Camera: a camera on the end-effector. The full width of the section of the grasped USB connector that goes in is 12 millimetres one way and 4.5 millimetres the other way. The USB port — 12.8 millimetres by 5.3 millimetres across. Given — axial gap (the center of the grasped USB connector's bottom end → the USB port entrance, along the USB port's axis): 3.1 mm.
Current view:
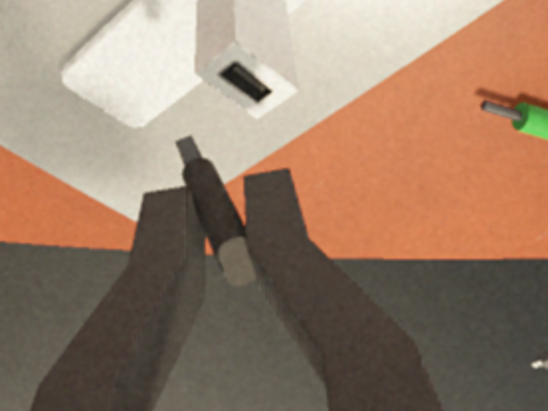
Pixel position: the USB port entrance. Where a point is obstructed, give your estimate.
(246, 83)
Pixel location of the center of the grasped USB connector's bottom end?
(190, 156)
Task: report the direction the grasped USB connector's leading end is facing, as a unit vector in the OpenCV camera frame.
[-0.30, -0.49, 0.82]
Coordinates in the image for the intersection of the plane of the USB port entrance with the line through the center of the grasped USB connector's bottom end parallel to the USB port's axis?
(190, 147)
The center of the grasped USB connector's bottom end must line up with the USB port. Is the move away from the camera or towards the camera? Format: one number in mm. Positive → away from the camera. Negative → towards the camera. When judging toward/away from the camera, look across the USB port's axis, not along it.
-21.1
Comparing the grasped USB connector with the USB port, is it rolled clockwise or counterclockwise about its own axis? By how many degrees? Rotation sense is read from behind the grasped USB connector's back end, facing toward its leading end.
32.1° clockwise
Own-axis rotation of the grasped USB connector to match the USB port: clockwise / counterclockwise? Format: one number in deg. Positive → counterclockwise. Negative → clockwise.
+32.1
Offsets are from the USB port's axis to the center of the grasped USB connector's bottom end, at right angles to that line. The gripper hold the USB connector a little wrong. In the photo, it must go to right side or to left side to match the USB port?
Right side
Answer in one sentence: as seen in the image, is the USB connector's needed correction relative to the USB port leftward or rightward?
Its needed correction is rightward.
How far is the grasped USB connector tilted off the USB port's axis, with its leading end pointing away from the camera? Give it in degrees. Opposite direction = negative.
+15.5
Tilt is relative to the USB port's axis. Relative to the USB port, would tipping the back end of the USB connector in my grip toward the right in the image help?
No
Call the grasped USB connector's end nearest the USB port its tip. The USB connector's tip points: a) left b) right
a
